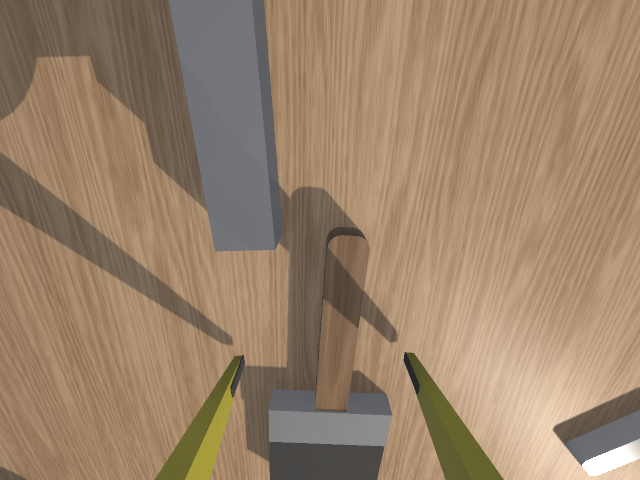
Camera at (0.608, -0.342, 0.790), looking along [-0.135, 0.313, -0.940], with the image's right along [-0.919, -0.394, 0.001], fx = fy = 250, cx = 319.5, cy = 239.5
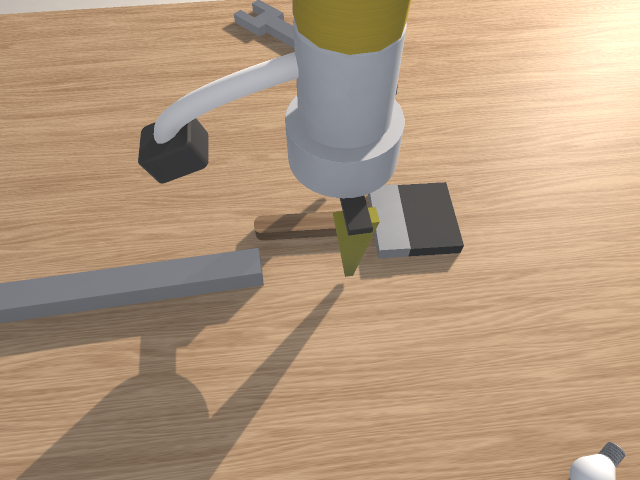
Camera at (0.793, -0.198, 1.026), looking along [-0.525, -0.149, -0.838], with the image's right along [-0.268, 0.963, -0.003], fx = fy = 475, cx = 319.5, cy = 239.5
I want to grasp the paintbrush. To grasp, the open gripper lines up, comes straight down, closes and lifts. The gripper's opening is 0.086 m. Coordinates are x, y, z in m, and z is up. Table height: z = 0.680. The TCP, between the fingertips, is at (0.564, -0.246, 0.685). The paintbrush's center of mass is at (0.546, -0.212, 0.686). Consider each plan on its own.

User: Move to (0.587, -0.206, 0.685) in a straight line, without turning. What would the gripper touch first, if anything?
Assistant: The paintbrush

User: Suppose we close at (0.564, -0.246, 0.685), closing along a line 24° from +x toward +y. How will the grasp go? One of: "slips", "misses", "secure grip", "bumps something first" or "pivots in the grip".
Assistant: secure grip

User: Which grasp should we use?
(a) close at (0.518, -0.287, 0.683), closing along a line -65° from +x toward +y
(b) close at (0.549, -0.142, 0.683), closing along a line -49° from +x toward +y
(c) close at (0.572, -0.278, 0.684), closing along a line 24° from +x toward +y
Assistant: (c)

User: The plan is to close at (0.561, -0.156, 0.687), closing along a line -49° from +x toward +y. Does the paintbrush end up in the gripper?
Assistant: No

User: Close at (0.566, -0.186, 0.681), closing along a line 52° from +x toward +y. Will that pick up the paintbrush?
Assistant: No.

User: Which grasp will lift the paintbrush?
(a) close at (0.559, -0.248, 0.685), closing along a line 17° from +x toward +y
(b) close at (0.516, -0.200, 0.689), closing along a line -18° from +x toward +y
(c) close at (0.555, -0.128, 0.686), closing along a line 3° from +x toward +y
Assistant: (a)
